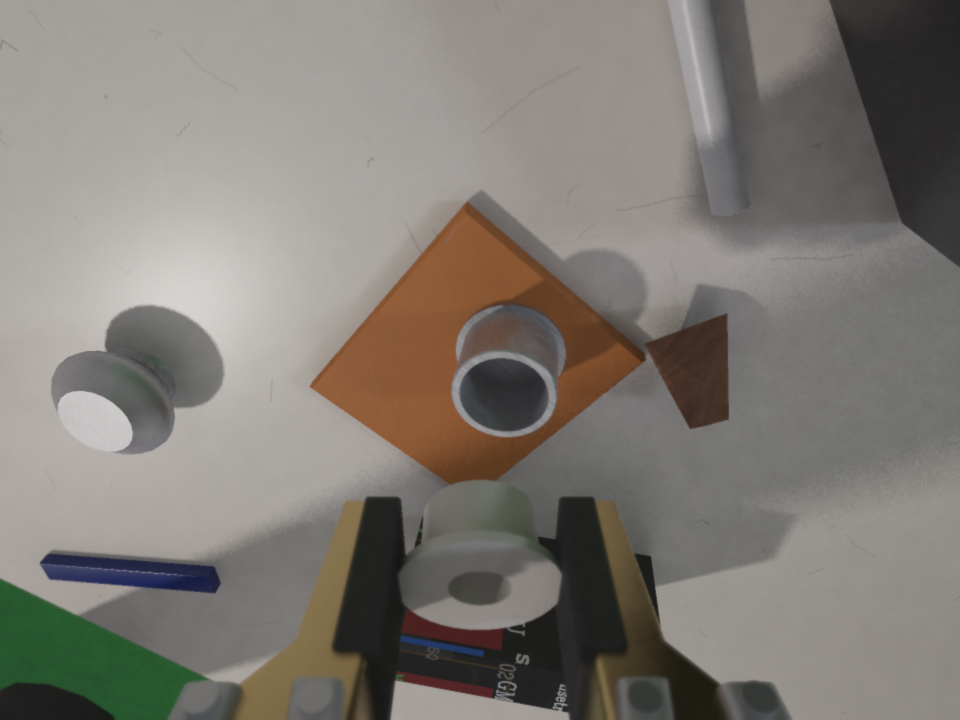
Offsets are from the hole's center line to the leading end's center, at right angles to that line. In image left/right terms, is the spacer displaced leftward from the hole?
Yes

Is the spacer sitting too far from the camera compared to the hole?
No

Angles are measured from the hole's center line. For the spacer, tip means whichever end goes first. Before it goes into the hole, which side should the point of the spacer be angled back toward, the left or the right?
It should be angled back toward the right.

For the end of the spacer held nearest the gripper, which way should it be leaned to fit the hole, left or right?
left

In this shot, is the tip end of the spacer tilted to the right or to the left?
It's tilted to the left.

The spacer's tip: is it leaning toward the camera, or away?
toward

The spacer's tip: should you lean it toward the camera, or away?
away

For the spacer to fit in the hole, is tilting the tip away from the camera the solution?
Yes
